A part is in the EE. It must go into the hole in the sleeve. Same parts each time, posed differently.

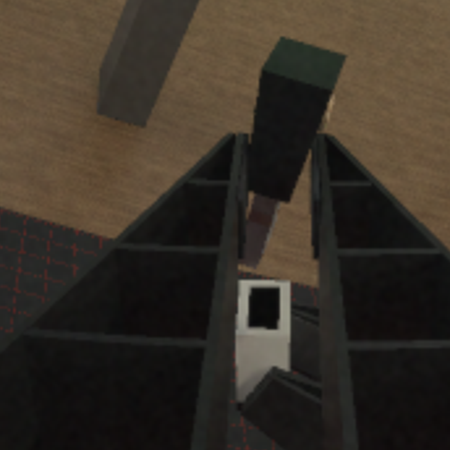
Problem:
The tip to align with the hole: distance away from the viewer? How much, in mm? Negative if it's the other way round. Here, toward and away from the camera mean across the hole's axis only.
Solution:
-5.0

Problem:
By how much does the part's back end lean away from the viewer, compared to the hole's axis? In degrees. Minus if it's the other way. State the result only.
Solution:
0

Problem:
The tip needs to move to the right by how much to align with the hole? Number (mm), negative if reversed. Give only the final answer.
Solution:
2.5
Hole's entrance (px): (263, 307)
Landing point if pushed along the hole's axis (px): (252, 293)

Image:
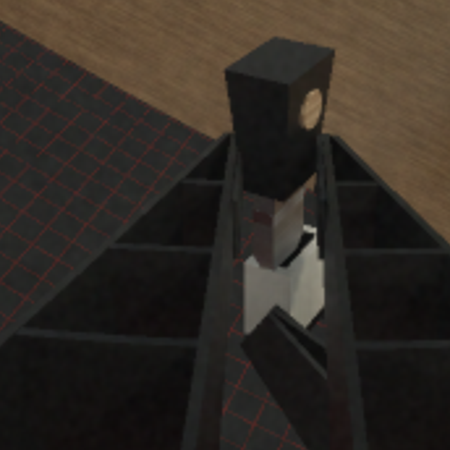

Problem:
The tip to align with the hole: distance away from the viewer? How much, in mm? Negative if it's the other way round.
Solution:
4.6

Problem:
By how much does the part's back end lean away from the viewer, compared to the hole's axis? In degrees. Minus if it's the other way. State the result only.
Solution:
0

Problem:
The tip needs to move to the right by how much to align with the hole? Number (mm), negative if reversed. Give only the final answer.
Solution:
2.2
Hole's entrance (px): (288, 247)
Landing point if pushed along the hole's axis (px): (278, 258)
